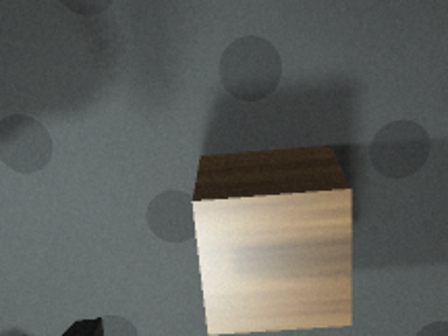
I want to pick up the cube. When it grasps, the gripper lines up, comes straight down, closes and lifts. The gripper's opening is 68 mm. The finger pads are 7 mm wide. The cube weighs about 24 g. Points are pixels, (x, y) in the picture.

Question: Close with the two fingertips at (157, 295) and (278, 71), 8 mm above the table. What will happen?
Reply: It slips out as the fingers close.
